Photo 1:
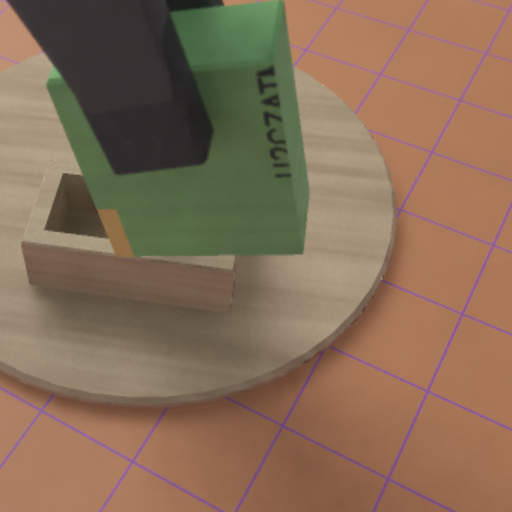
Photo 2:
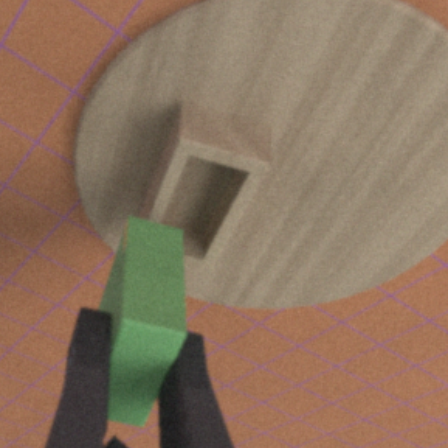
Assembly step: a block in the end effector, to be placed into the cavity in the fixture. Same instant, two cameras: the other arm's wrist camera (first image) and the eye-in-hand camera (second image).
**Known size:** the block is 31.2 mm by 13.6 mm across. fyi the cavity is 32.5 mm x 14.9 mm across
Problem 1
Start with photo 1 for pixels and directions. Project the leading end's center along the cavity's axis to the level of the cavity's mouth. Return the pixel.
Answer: [209, 263]
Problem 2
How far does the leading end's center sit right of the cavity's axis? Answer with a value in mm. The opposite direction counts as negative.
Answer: 13.6
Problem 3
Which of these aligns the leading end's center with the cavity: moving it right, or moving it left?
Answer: left
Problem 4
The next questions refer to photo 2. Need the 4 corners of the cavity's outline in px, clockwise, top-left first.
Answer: [188, 154], [250, 172], [202, 259], [150, 246]
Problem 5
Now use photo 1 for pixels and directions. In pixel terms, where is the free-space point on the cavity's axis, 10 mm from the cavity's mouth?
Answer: [135, 174]
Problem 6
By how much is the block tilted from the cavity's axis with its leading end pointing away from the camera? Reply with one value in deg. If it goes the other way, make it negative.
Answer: -3
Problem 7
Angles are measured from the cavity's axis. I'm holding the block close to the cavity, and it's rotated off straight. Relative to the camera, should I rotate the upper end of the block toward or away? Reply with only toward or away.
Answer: toward
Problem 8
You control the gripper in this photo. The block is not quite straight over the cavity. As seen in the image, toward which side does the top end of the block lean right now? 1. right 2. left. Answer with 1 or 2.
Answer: 2
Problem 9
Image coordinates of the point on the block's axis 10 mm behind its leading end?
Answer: [201, 185]
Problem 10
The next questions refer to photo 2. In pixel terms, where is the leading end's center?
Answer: [137, 271]
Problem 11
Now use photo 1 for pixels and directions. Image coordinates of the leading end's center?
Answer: [212, 226]
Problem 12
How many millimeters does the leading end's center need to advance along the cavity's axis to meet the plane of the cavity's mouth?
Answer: 10.3 mm
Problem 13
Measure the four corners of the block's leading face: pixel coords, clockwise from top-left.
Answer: [135, 202], [306, 197], [300, 254], [120, 256]
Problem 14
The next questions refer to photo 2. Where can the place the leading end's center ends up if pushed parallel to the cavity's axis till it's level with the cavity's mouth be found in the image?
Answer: [141, 241]
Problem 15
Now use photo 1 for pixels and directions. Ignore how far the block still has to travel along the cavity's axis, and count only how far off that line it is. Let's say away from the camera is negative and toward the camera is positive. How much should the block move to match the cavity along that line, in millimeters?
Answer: -12.2 mm
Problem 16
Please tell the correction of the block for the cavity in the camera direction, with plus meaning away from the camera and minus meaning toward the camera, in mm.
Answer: +12.2 mm
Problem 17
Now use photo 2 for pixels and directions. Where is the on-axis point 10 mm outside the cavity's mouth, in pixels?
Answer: [194, 241]
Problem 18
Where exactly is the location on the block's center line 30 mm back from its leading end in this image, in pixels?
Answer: [134, 353]
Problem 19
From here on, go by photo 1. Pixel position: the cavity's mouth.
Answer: [136, 211]
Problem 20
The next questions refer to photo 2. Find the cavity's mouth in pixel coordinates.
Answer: [196, 211]
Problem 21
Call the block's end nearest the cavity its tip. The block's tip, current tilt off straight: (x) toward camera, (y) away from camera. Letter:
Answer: y
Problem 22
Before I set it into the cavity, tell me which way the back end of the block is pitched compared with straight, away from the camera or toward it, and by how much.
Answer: Toward the camera by 13°
